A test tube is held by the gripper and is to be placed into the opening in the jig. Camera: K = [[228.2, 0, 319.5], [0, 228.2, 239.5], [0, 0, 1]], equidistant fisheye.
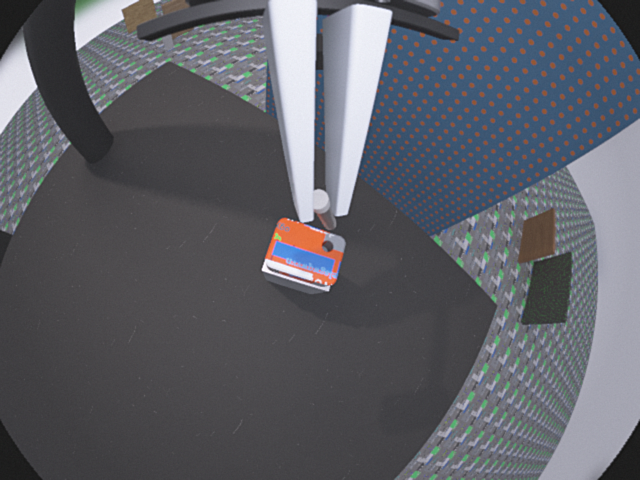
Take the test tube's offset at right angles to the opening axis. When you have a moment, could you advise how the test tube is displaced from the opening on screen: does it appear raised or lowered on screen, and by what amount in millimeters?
Raised, 9 mm
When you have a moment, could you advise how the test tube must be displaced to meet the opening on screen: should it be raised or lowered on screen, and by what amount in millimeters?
Lowered, 9 mm
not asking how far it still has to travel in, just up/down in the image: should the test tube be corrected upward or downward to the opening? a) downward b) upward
a
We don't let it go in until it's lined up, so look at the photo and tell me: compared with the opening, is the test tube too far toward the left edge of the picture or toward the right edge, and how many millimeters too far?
Toward the left edge, 3 mm
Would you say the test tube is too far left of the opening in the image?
Yes
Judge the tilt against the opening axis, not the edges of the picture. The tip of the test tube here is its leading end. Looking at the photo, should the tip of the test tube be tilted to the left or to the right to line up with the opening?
To the left.
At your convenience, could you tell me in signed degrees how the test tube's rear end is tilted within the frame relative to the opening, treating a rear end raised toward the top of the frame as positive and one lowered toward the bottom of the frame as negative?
-4°
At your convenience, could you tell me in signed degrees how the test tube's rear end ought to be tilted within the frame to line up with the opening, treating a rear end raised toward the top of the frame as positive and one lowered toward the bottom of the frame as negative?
+4°
